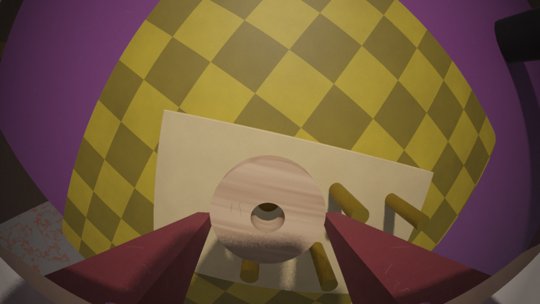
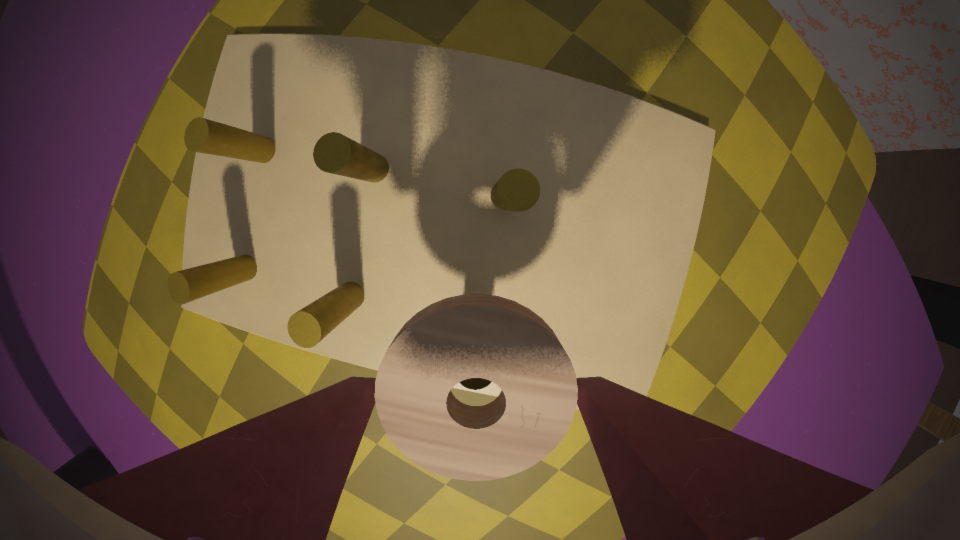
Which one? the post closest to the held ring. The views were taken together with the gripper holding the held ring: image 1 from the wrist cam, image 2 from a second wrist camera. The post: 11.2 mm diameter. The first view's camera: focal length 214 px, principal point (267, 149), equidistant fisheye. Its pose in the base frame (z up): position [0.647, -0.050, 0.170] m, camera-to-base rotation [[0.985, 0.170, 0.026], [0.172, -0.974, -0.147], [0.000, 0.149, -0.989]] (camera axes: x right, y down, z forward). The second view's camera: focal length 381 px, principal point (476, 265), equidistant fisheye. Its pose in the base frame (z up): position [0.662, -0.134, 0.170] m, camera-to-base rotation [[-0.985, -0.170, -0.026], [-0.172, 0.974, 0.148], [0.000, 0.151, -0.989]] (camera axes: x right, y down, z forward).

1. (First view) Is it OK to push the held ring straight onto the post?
Yes. It's lined up and straight, so push it straight on.
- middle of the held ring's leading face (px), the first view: (267, 207)
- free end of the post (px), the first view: (268, 201)
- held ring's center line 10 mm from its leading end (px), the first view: (267, 216)
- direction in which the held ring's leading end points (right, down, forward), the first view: [0.00, -0.15, 0.99]
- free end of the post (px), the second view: (475, 372)
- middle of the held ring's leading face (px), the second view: (476, 383)
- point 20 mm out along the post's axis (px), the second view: (475, 407)
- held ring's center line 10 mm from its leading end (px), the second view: (476, 401)
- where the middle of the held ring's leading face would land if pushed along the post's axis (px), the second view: (476, 372)
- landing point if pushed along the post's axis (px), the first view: (267, 201)
